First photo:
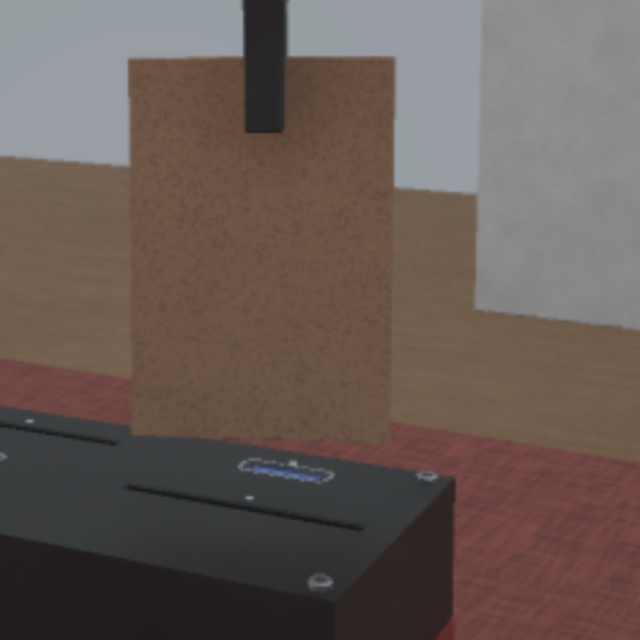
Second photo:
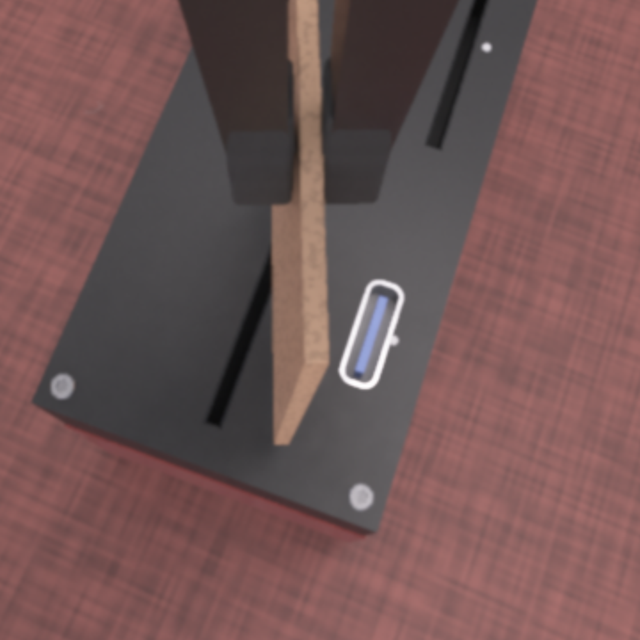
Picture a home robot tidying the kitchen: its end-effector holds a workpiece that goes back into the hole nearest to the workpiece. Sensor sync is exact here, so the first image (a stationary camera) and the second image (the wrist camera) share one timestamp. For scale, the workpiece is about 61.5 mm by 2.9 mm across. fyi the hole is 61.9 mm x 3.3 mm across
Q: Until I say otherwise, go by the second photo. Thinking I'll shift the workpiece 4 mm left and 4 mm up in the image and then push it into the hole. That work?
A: Not yet. Swing the workpiece's rear end 3 degrees left, pivoting on its bottom. Roll it 21 degrees clockwise, as seen from its rear end. Then make that move, and slide it straight in.

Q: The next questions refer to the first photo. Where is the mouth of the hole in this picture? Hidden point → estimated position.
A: (240, 506)

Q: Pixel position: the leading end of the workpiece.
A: (260, 438)

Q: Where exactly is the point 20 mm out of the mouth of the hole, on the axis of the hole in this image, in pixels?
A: (240, 426)

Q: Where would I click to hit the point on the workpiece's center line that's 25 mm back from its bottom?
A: (260, 336)

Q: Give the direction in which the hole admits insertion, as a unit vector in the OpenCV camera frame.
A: [0.02, 0.98, 0.20]

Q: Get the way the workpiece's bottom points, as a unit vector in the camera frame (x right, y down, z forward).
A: [0.01, 0.99, 0.15]

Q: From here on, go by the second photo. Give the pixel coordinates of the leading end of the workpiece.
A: (279, 295)

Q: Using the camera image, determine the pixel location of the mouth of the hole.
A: (261, 294)

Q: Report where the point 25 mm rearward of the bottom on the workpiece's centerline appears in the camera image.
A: (285, 263)

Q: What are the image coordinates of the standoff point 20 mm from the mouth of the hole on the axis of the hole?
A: (259, 270)

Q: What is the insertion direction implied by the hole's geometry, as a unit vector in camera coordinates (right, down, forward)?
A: [-0.02, 0.38, 0.92]

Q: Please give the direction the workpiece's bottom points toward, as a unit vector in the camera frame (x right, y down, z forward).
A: [-0.07, 0.38, 0.92]

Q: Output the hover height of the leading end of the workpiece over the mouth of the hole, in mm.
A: 16

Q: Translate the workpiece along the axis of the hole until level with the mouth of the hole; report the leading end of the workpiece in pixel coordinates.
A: (279, 312)

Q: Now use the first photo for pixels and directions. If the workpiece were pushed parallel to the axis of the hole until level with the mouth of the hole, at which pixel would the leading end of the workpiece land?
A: (260, 500)

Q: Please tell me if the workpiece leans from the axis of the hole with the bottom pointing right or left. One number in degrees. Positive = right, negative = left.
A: 0

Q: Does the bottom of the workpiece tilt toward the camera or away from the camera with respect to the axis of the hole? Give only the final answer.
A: Toward

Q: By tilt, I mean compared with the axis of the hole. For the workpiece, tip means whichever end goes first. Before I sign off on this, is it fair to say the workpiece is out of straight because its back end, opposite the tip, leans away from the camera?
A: Yes
